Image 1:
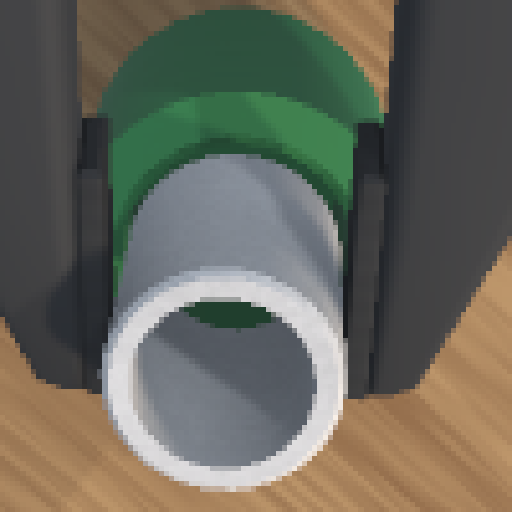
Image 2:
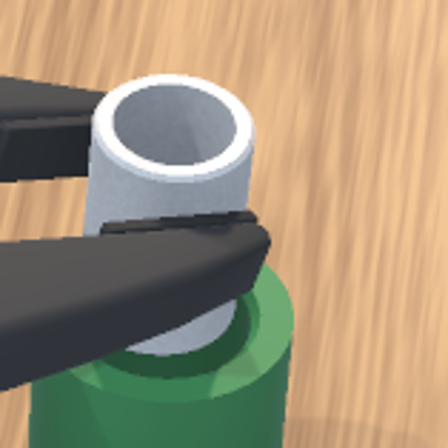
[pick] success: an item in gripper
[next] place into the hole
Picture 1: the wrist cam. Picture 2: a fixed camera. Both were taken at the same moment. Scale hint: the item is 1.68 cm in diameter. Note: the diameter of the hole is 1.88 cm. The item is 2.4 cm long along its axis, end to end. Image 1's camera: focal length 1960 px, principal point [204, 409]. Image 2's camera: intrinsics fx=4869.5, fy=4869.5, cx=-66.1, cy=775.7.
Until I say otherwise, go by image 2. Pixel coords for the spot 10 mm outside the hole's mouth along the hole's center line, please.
[168, 242]
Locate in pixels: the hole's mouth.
[163, 313]
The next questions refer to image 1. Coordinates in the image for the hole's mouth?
[237, 259]
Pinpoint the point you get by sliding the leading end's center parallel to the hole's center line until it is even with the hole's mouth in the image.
[234, 243]
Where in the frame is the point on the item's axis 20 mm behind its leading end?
[225, 358]
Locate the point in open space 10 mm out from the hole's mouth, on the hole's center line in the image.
[237, 305]
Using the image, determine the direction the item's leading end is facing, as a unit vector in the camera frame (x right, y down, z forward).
[0.05, -0.43, 0.90]
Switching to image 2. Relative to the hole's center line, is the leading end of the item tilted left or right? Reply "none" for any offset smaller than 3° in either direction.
none
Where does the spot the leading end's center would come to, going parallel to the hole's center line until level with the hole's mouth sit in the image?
[155, 319]
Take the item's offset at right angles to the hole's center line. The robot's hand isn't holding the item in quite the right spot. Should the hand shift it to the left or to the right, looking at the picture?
It should shift it to the right.
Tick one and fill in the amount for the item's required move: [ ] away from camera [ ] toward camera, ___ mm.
Away from camera, 1 mm
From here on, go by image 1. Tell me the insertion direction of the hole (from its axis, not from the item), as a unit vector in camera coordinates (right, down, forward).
[0.02, -0.42, 0.91]
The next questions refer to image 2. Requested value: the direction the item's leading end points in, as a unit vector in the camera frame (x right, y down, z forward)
[-0.04, 0.66, 0.75]
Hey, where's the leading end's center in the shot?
[156, 300]
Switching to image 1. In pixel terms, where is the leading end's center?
[234, 255]
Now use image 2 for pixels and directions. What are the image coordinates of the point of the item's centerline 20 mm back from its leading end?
[171, 157]
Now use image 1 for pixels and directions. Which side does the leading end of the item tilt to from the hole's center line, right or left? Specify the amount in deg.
Right, 1°
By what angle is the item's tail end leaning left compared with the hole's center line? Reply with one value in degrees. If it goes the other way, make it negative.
+1
